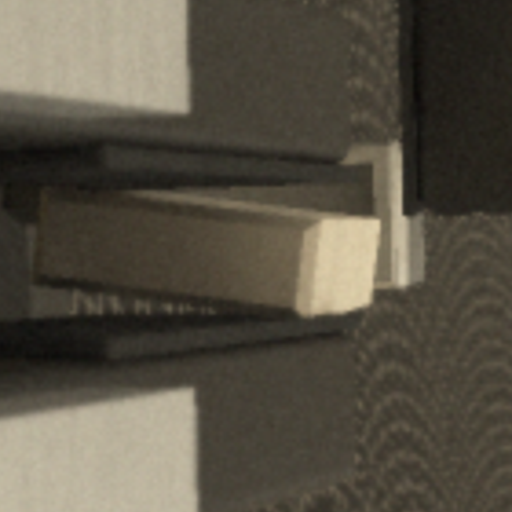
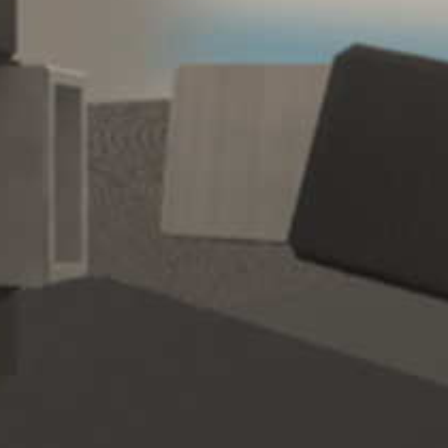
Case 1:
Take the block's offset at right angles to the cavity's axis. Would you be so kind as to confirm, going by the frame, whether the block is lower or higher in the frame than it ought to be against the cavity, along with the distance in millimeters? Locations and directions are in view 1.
Lower, 2 mm

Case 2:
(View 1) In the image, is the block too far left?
No

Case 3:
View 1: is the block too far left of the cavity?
no

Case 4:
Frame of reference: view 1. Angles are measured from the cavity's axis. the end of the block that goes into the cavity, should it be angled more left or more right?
left

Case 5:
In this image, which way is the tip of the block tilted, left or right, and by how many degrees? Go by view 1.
Right, 2.0 degrees

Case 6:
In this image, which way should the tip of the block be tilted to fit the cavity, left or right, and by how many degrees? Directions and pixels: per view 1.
Left, 2.0 degrees

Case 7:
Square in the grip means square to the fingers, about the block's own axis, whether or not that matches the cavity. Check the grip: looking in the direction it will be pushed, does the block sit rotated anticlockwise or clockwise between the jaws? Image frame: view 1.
It sits rotated clockwise between the jaws.

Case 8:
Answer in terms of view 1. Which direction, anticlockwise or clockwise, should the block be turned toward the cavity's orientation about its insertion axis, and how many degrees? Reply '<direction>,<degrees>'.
anticlockwise,8.4

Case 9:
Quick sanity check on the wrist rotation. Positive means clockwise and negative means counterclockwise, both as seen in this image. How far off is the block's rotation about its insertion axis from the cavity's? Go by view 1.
8.4°
